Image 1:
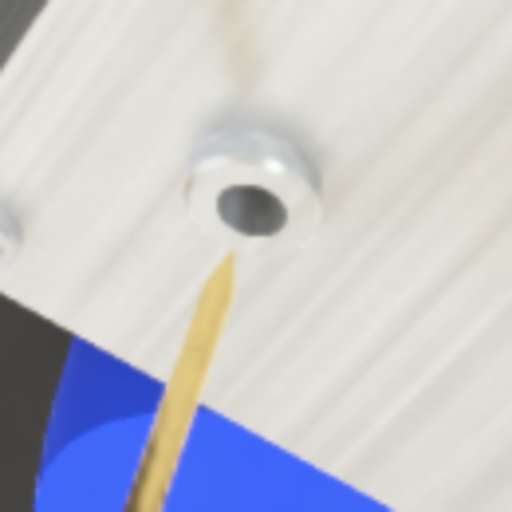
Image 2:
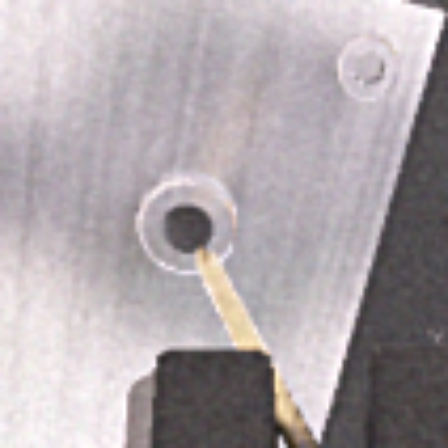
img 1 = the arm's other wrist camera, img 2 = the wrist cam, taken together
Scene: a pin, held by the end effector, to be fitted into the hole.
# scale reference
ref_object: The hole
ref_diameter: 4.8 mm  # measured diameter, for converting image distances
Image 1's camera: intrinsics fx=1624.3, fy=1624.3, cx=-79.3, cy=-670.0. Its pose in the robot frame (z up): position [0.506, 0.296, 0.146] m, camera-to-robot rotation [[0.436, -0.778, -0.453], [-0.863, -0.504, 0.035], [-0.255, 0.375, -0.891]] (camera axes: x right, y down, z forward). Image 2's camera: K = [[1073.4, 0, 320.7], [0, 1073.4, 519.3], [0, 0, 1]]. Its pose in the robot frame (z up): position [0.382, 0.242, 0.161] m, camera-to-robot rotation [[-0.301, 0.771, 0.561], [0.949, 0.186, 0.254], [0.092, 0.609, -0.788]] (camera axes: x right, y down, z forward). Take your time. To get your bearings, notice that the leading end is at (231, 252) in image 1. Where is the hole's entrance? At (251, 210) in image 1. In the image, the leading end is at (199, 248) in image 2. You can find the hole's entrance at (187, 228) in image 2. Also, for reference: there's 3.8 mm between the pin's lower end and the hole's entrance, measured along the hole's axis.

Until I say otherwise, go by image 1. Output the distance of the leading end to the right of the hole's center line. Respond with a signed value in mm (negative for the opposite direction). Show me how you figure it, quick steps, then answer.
Leading end at (231, 252), hole at (251, 210)
Gap along the axis ≈ 3.8 mm
Pushed straight in, it lands at (236, 202)
Its miss has a component of 15.8 px to the left
Scale that way ≈ 15.48 px/mm
Offset = 15.8 / 15.48 = 1.0 mm
Final answer: -1.0

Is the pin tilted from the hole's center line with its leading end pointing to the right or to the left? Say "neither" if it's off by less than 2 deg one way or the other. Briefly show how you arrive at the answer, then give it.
Leading end at (231, 252)
10 mm back along its center line: (185, 386)
If it were straight, that would be at (217, 400)
The difference has a component of 34.0 px to the left
At about 17.4 px/mm, that's 34.0 / 17.4 = 2.0 mm
Its tail end leans asin(2.0 / 10) = 12° that way, so its leading end points to the right
Final answer: Right
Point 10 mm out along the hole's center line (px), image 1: (239, 350)
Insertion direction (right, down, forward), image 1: [0.26, -0.38, 0.89]
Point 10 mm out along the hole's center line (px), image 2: (187, 275)
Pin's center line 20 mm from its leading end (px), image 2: (252, 351)
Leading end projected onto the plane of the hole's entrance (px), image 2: (199, 231)
